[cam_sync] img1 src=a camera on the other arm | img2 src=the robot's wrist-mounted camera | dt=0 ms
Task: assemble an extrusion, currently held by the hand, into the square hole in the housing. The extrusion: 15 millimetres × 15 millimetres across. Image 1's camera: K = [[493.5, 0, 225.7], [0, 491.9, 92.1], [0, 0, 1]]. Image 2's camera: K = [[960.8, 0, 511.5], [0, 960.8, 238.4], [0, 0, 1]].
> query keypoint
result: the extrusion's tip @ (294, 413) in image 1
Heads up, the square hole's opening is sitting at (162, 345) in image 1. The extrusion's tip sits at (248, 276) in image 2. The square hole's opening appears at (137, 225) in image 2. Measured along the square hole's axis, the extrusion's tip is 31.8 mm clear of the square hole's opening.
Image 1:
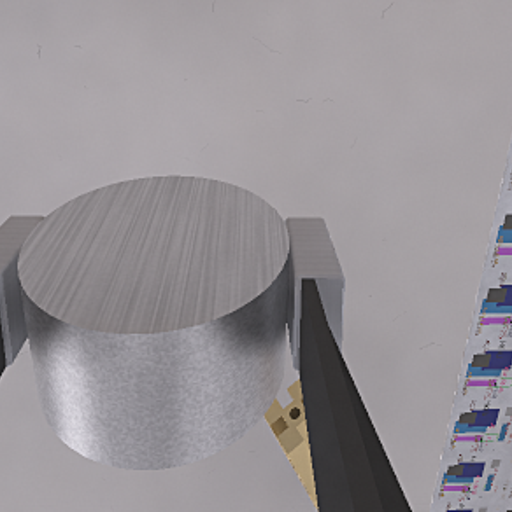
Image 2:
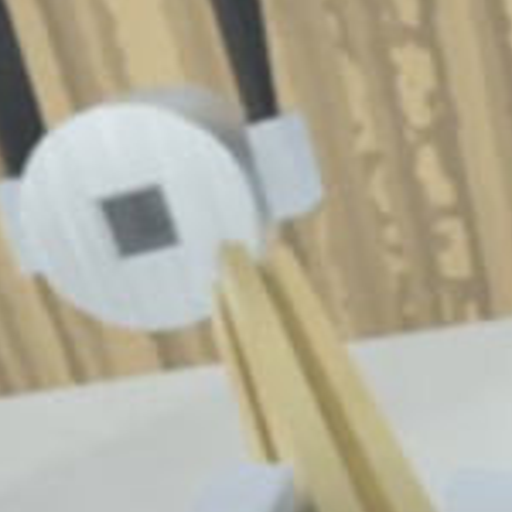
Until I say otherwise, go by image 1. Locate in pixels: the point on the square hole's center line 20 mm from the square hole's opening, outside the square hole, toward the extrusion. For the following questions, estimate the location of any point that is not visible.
(166, 408)

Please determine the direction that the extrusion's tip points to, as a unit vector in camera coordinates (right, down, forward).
[-0.37, -0.85, -0.37]

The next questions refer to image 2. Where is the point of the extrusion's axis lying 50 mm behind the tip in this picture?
(290, 379)

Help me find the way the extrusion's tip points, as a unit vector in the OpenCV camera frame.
[-0.38, -0.32, 0.87]

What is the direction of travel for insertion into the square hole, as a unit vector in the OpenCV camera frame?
[-0.01, -0.31, 0.95]

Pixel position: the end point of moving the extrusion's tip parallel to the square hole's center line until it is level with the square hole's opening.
(281, 230)

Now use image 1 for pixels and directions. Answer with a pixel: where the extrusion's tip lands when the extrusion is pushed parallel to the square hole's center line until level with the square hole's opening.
(298, 320)

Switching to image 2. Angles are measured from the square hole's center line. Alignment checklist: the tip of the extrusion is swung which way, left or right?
left

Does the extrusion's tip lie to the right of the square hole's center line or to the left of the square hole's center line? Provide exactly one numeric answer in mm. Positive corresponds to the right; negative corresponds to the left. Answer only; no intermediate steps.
35.3

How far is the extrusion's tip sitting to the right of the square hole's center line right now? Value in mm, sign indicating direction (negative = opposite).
35.3

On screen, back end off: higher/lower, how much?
Lower, 2°

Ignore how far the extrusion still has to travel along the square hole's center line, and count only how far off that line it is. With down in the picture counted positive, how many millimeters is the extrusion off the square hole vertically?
1.4 mm

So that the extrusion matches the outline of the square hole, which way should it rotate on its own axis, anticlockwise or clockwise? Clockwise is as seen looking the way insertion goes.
Anticlockwise

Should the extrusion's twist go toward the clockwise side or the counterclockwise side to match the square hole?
counterclockwise

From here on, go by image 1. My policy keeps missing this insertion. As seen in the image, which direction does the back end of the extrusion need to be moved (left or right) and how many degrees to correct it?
Left, 21 degrees

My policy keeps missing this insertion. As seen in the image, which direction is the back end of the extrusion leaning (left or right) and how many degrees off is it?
Right, 21 degrees

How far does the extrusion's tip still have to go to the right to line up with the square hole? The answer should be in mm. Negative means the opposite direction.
-34.4

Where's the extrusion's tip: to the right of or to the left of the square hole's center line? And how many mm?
Right, 34.4 mm

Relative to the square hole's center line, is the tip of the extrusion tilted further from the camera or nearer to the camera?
Nearer

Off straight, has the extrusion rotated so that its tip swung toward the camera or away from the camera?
Toward the camera
